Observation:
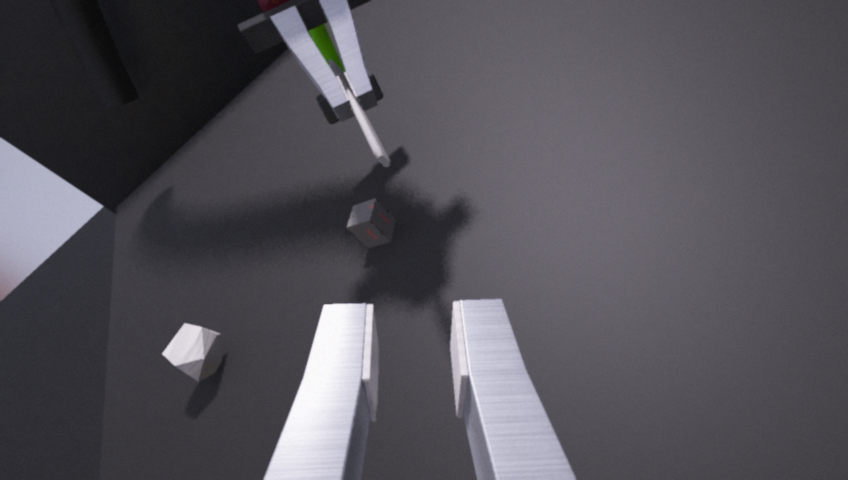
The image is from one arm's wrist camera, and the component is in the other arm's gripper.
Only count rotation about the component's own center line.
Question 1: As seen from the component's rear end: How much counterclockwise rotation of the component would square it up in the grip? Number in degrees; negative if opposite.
13
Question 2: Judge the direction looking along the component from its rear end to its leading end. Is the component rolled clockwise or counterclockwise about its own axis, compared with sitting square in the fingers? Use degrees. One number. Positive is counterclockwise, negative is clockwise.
-13
